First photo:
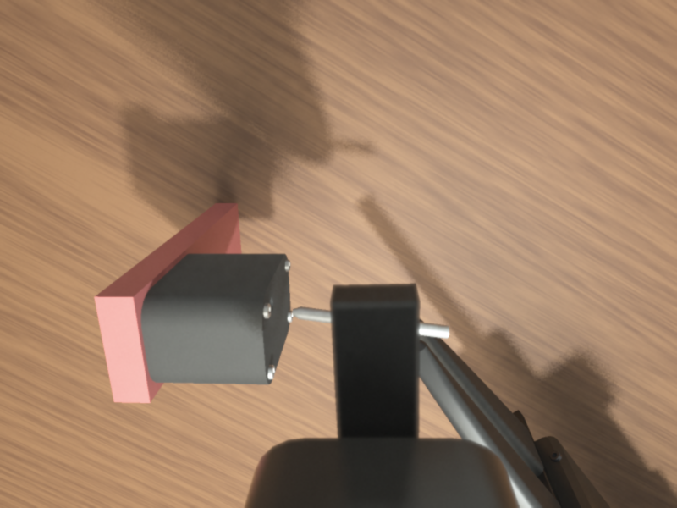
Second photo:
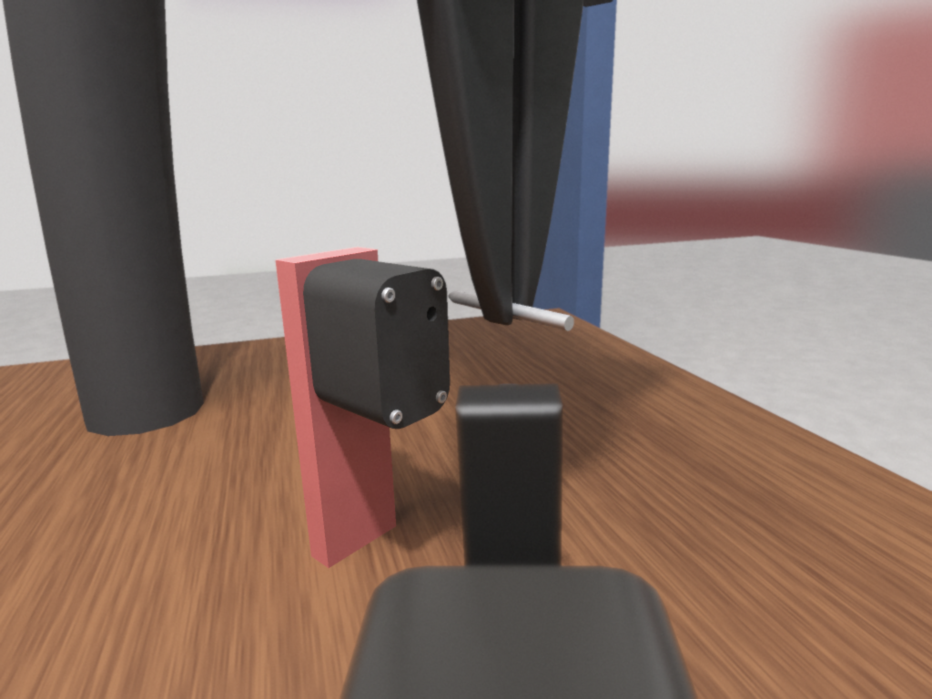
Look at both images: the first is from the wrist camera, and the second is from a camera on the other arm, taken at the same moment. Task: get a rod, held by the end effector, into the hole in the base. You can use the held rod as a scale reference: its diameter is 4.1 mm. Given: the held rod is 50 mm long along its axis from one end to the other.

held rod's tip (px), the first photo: [292, 311]
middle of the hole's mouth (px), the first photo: [271, 304]
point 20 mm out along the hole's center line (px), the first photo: [331, 305]
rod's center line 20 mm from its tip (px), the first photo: [355, 320]
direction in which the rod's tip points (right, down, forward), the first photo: [-0.99, -0.13, 0.02]
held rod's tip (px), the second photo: [450, 295]
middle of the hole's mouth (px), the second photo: [432, 313]
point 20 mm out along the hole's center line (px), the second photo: [476, 323]
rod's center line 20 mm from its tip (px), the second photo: [492, 305]
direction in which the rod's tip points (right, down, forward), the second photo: [-0.67, -0.22, 0.71]
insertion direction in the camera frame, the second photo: [-0.76, -0.19, 0.63]
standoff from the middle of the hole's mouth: 0.0081 m
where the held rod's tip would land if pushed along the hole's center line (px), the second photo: [432, 292]
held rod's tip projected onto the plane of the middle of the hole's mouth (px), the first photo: [267, 311]
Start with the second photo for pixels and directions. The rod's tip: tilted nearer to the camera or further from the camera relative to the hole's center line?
further
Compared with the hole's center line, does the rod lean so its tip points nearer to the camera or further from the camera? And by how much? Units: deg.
7° further
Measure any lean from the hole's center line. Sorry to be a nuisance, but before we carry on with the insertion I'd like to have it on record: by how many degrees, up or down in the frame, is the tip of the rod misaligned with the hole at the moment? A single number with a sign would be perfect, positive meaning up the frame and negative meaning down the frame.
+2°
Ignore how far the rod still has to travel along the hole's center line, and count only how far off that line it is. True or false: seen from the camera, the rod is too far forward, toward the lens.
True
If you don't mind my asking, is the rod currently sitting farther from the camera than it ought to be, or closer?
closer
